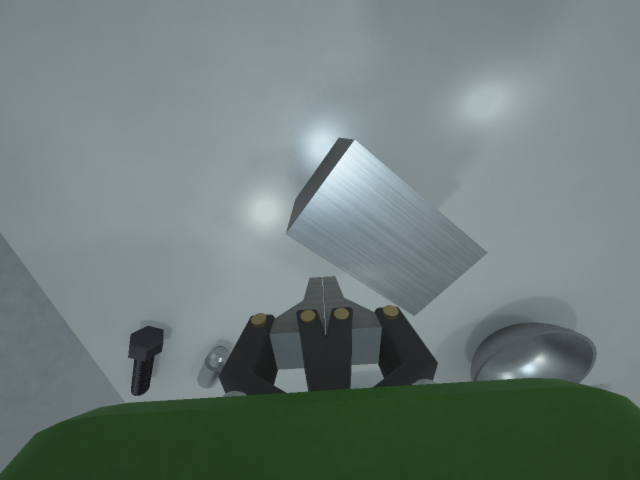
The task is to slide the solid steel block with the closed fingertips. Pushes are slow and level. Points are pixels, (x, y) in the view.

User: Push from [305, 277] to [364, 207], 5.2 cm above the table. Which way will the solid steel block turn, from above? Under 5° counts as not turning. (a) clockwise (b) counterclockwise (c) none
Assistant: a

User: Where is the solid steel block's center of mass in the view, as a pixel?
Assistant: [374, 221]
